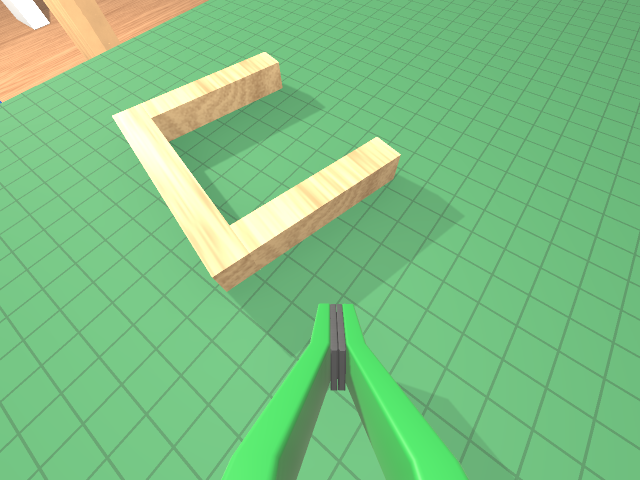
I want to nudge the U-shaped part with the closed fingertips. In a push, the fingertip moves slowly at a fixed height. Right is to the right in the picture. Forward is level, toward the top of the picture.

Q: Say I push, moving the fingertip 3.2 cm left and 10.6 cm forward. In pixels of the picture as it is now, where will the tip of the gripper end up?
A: [280, 151]

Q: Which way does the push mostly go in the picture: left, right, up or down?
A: up

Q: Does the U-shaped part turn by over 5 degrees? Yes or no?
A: Yes

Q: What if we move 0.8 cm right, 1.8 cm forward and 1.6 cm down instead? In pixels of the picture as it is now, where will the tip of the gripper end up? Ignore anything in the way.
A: [349, 292]
